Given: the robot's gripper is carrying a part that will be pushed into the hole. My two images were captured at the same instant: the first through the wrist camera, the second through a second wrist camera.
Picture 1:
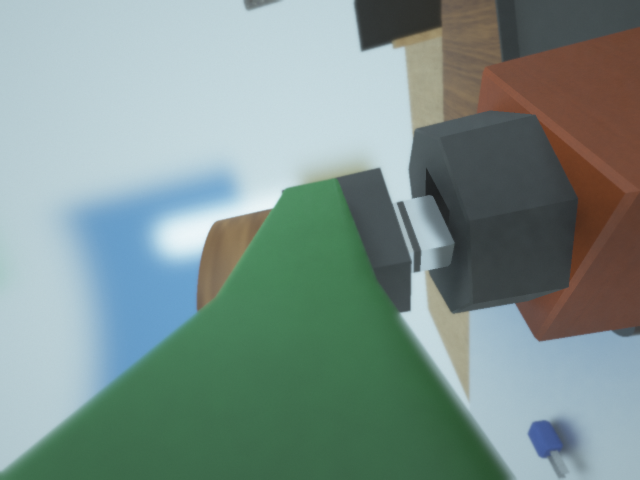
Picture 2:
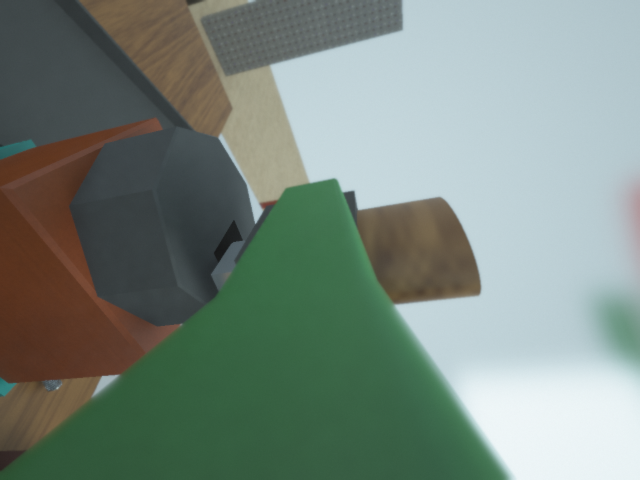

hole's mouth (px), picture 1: (436, 203)
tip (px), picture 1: (441, 229)
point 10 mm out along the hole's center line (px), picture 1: (397, 211)
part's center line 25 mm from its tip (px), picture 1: (339, 250)
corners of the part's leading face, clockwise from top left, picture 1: (432, 196), (454, 243), (450, 263), (431, 218)
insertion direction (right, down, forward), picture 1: [0.97, -0.20, -0.11]
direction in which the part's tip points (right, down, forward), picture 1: [0.97, -0.20, -0.11]
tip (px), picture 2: (227, 270)
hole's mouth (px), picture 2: (231, 249)
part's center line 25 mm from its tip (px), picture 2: (317, 258)
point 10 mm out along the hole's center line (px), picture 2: (263, 245)
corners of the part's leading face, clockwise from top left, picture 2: (231, 243), (240, 267), (223, 300), (210, 274)
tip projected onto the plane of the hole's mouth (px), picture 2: (221, 271)
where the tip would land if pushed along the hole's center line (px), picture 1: (449, 227)
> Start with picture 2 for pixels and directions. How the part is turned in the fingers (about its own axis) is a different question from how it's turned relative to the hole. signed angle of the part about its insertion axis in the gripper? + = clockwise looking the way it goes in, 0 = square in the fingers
+11.2°
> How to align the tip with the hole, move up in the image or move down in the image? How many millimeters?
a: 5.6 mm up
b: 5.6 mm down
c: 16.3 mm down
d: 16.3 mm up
a
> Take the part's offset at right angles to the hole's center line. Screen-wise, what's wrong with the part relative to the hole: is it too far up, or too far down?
It's too far down on the screen.
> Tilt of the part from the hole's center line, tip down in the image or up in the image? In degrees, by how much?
0.0 degrees
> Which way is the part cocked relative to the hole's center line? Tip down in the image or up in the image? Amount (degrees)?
0.0 degrees
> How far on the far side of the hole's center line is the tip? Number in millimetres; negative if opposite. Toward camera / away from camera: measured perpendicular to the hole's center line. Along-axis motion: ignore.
-7.7
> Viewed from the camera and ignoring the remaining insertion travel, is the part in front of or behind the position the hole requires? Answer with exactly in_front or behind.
in_front
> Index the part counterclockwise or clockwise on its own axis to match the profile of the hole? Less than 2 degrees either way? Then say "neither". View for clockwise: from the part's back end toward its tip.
counterclockwise
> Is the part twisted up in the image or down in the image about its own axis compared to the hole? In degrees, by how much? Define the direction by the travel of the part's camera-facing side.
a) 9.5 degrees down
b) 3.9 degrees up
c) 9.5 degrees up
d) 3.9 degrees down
b
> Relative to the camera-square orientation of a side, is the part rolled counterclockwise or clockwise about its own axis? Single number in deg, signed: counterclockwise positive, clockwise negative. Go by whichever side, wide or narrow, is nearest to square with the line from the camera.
+31.8
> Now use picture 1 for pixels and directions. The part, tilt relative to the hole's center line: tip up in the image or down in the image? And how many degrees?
0.0 degrees
